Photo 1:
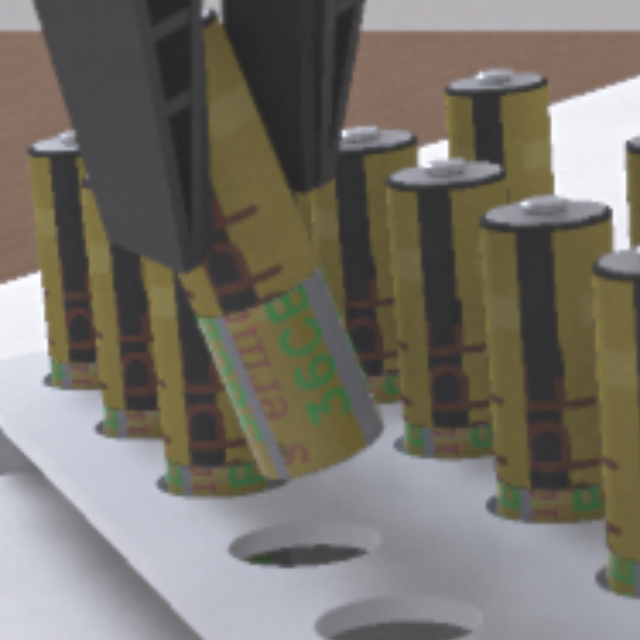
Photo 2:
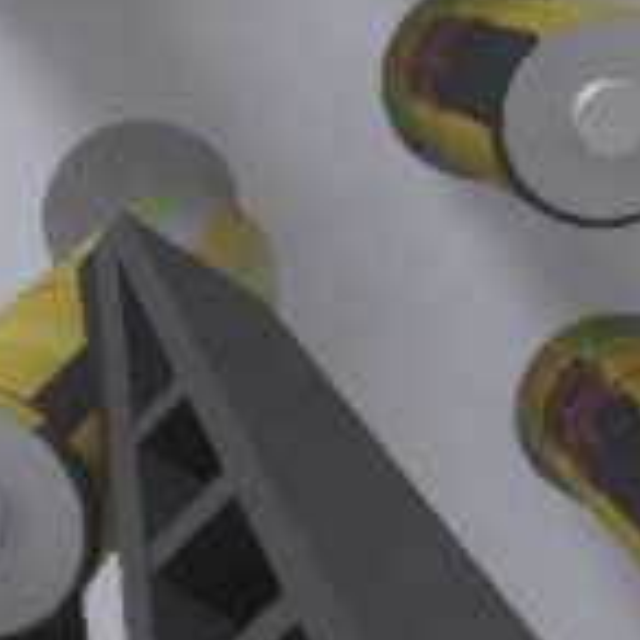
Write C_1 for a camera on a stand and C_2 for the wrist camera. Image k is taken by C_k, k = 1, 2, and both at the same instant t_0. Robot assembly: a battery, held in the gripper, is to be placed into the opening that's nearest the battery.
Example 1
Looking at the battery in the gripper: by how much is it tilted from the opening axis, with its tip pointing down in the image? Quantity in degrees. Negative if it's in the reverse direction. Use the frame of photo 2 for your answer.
-4

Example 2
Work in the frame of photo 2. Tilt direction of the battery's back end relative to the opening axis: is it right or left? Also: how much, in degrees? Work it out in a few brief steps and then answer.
Tip at (188, 276)
30 mm back along its center line: (76, 397)
If it were straight, that would be at (217, 369)
The difference has a component of 139.2 px left
At about 16.39 px/mm, that's 139.2 / 16.39 = 8.5 mm
Its back end leans asin(8.5 / 30) = 16° that way, so its tip points right
Final answer: left, 16°

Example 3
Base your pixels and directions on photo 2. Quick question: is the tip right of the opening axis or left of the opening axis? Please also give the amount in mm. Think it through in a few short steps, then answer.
Tip at (188, 276), opening at (142, 219)
Gap along the axis ≈ 11.4 mm
Pushed straight in, it lands at (180, 251)
Its miss has a component of 38.9 px right
Scale that way ≈ 11.91 px/mm
Offset = 38.9 / 11.91 = 3.3 mm
Final answer: right, 3.3 mm

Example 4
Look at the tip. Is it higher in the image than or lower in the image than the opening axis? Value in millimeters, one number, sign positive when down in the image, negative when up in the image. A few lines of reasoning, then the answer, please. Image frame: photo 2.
Tip at (188, 276), opening at (142, 219)
Gap along the axis ≈ 11.4 mm
Pushed straight in, it lands at (180, 251)
Its miss has a component of 31.3 px down in the image
Scale that way ≈ 11.67 px/mm
Offset = 31.3 / 11.67 = 2.7 mm
Final answer: 2.7

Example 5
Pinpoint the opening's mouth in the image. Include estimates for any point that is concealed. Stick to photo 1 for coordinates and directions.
(304, 543)

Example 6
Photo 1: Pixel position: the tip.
(324, 451)

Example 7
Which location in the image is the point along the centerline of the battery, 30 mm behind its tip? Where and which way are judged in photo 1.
(222, 204)

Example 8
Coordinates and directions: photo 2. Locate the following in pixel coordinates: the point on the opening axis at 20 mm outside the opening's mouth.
(150, 262)

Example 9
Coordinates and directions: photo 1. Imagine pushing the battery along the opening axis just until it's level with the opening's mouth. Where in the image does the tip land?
(331, 549)

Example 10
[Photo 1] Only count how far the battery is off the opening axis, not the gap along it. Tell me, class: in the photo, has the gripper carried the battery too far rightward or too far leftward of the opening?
It has carried it too far rightward.

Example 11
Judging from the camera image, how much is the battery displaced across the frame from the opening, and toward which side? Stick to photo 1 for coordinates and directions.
3.0 mm toward the right
